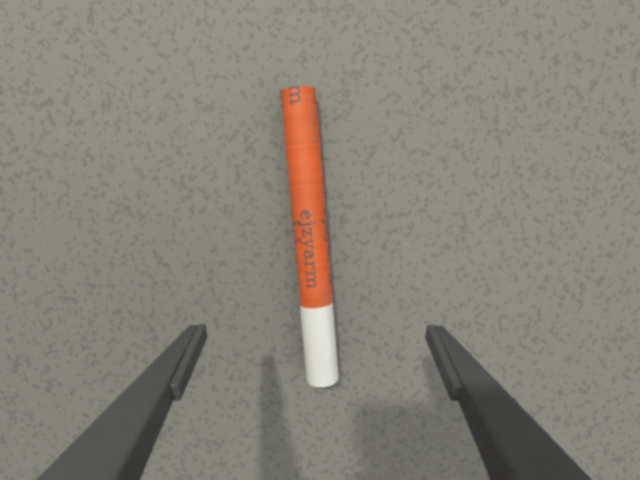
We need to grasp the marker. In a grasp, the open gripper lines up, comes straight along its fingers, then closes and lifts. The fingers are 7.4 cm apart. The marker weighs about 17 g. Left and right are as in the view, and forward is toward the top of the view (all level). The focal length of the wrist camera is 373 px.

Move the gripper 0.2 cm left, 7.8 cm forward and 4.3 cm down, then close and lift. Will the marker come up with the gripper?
No.

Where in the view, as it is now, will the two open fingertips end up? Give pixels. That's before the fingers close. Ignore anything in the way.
(223, 113) and (399, 115)

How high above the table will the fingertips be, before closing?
2.2 cm

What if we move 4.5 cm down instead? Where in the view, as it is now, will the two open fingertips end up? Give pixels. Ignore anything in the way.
(235, 292) and (397, 292)

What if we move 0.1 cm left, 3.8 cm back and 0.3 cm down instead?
(212, 427) and (416, 427)

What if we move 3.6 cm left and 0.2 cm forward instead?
(100, 325) and (320, 326)
